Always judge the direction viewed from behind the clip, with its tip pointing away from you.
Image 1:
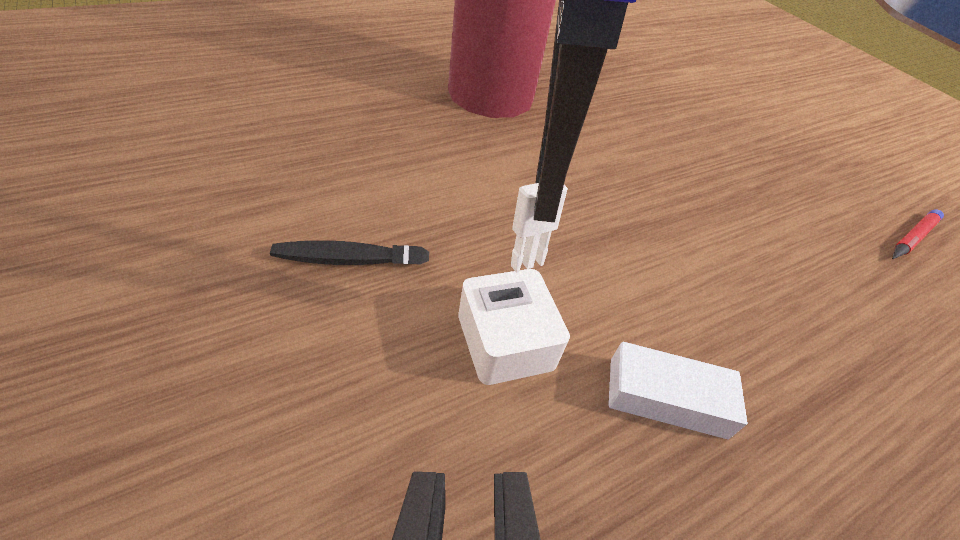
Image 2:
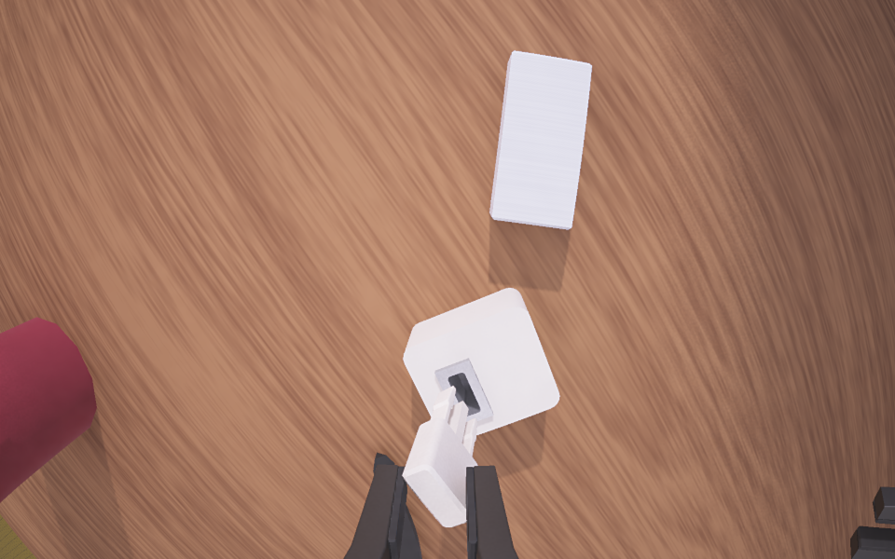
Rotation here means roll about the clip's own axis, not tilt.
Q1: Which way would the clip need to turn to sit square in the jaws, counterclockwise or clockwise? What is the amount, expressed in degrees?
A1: 32 degrees clockwise
